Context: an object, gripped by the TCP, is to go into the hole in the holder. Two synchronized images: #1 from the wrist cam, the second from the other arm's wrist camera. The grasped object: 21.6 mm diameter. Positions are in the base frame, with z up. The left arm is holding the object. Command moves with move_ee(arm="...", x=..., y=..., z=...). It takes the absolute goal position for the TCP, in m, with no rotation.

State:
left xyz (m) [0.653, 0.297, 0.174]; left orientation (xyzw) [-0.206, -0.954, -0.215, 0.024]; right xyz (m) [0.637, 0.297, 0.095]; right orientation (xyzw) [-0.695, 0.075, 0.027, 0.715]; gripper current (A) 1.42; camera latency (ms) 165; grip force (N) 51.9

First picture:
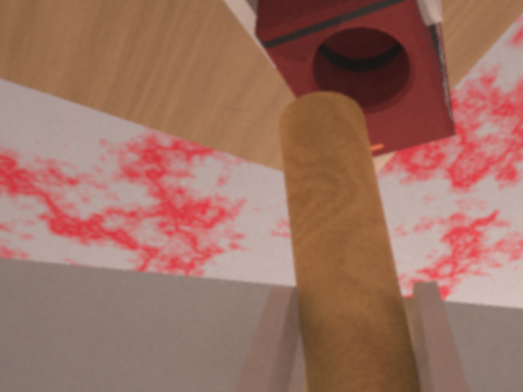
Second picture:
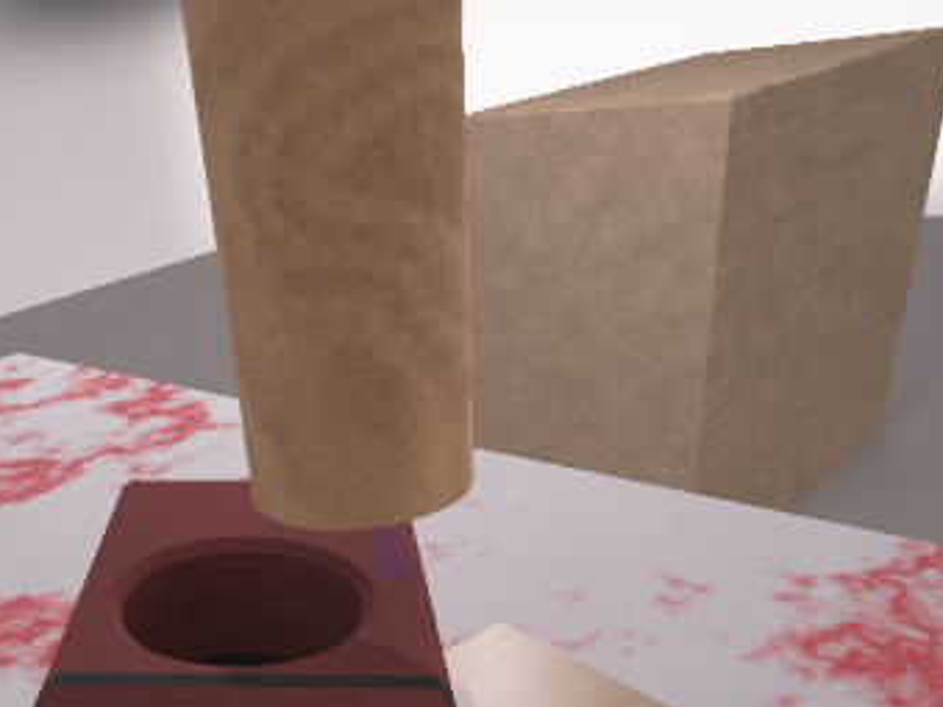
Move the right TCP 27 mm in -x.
move_ee(arm="right", x=0.610, y=0.297, z=0.095)
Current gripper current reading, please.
1.42 A
